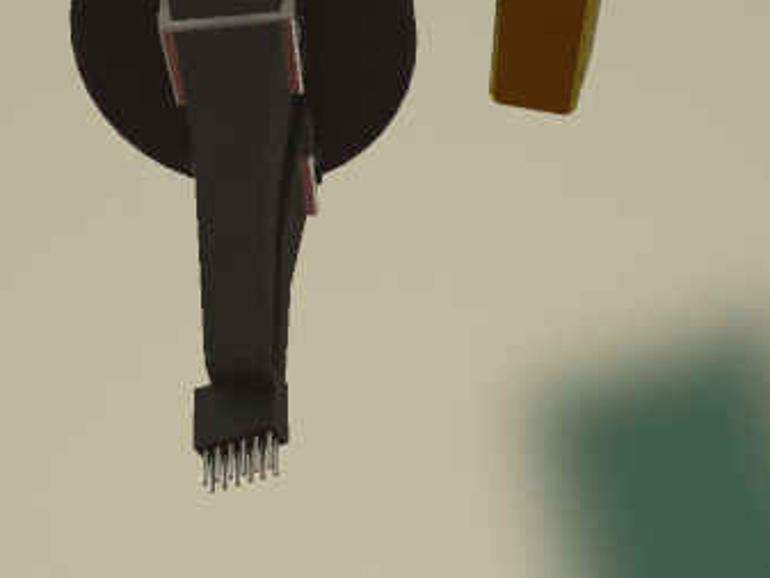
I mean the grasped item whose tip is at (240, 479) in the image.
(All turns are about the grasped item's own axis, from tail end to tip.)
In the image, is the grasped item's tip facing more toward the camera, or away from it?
toward

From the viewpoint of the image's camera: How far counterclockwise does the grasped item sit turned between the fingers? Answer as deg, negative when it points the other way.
18.2
